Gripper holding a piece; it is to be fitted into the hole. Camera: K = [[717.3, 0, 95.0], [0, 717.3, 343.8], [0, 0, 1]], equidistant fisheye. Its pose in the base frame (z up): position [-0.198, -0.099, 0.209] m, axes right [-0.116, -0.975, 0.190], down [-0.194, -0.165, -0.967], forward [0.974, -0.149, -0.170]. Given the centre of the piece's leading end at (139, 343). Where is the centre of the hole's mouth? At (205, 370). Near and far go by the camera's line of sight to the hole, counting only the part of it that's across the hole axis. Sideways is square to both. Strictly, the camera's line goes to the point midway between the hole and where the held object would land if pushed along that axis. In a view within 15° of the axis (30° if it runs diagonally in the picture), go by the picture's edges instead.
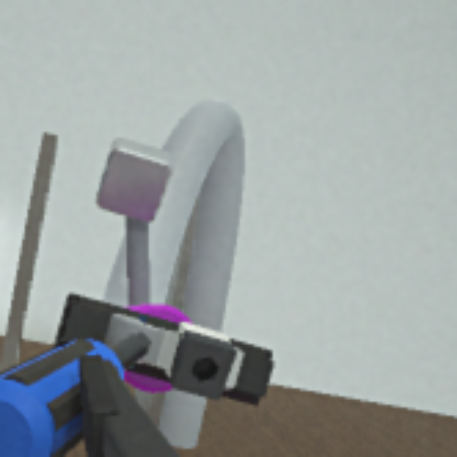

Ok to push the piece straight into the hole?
No. Tilt the piece's tail end 15° right and 14° farther from the camera, pivoting on its tip. Move the piece 18.7 mm right and 23.8 mm farther from the camera. Then slide it straight in.
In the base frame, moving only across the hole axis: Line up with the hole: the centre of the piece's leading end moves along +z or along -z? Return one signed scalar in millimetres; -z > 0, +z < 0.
9.1
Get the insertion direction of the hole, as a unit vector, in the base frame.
[0.99, -0.07, 0.12]
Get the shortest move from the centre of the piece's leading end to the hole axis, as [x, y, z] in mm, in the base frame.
[-0.9, -28.8, -9.1]
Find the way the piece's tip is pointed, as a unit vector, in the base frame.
[0.91, -0.41, 0.06]
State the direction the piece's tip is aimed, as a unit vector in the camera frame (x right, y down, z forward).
[0.31, -0.17, 0.94]
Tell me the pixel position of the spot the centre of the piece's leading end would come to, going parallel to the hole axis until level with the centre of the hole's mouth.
(136, 334)
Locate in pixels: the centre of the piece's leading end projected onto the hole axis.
(210, 381)
